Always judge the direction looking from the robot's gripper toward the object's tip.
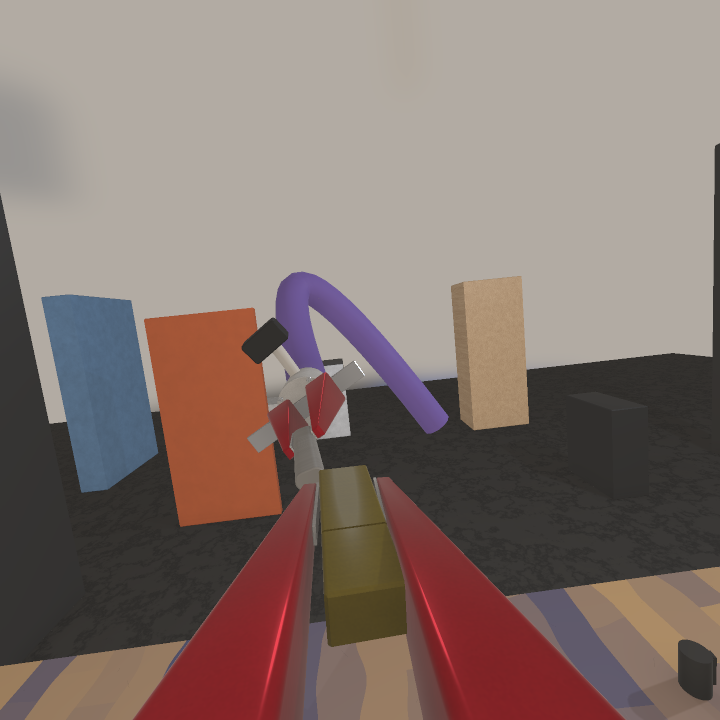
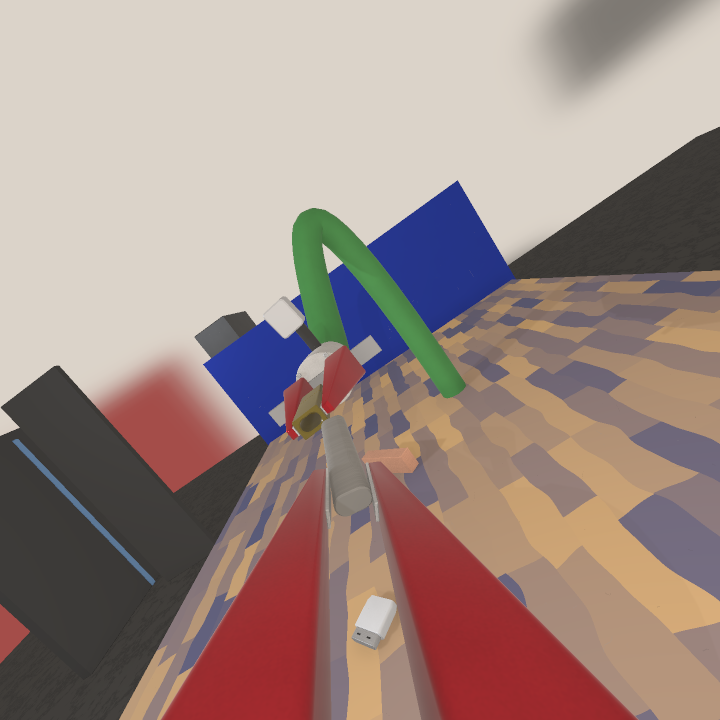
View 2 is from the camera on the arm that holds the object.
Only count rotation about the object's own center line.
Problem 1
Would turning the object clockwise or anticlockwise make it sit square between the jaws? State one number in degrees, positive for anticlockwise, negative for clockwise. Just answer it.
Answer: -16

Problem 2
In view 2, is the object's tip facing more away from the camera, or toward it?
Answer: away
